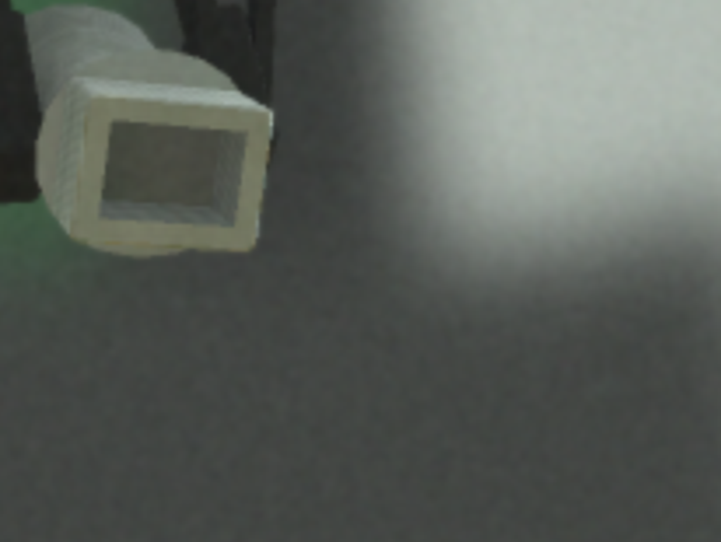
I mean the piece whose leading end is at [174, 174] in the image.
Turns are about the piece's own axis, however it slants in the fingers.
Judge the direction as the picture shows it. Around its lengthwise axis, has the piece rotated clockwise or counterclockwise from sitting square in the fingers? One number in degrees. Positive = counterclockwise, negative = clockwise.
-8
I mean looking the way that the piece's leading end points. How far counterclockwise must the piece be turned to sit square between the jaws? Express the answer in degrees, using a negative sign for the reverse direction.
-8
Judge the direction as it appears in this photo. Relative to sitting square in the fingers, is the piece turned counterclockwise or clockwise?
clockwise
